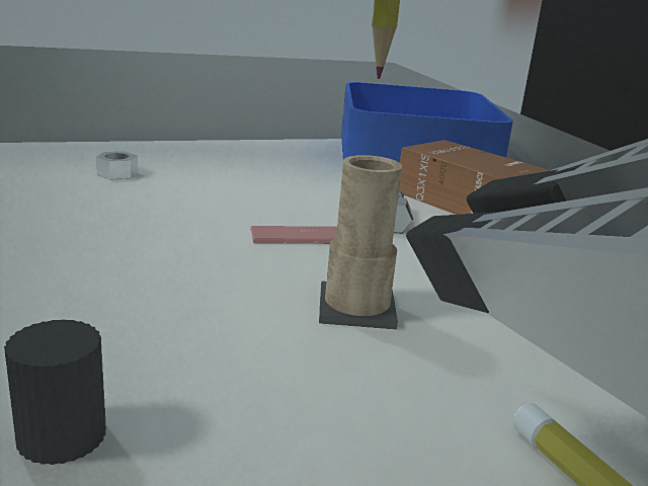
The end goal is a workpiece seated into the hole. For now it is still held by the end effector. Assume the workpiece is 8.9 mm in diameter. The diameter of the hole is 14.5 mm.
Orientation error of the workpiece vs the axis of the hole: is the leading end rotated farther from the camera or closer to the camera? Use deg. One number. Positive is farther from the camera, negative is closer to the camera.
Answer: -1
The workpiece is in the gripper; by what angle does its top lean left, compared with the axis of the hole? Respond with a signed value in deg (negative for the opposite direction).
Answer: 0
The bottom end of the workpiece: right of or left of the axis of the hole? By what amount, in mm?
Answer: Left, 1.1 mm
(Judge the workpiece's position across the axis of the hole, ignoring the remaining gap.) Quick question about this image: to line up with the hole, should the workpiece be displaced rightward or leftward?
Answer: It should be displaced rightward.
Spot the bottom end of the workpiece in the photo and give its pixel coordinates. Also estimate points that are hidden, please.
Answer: (378, 78)
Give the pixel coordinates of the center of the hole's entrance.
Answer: (372, 163)
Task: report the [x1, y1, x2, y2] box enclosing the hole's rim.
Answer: [351, 157, 394, 169]
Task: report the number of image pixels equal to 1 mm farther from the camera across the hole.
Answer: 0.8
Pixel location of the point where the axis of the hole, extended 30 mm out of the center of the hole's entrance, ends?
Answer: (382, 72)
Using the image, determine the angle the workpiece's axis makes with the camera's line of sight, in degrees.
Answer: 82°
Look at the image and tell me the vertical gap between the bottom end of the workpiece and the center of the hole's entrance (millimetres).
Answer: 27.8 mm
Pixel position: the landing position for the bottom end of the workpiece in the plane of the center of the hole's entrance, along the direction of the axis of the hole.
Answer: (369, 162)
